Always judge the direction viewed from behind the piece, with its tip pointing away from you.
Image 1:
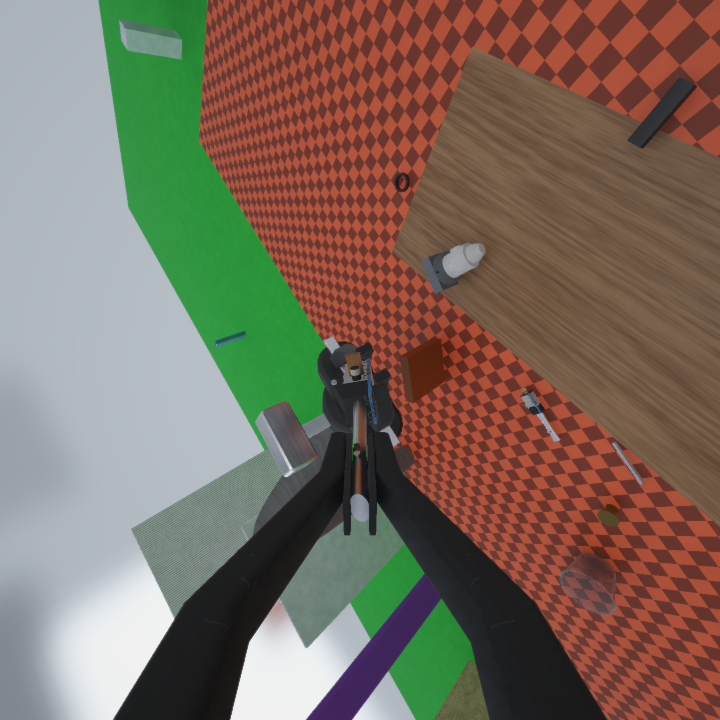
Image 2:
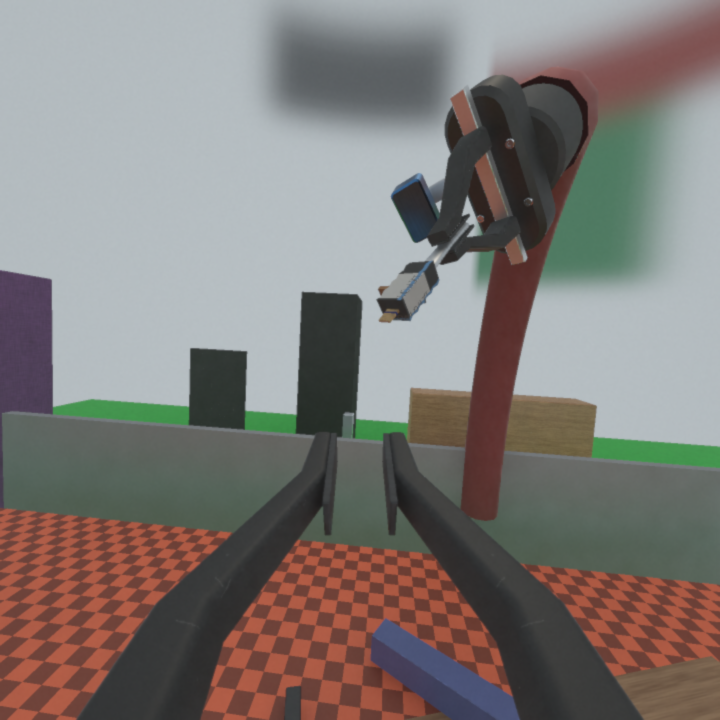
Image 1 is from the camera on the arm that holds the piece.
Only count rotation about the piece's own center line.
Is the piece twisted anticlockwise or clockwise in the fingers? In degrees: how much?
Anticlockwise, 10°
